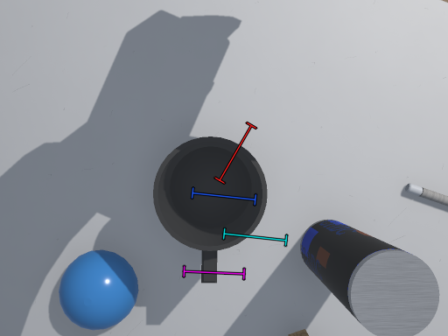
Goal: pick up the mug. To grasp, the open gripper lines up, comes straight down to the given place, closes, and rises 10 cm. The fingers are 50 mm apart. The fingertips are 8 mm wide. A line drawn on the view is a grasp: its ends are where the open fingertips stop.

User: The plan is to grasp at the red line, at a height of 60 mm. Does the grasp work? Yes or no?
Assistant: Yes
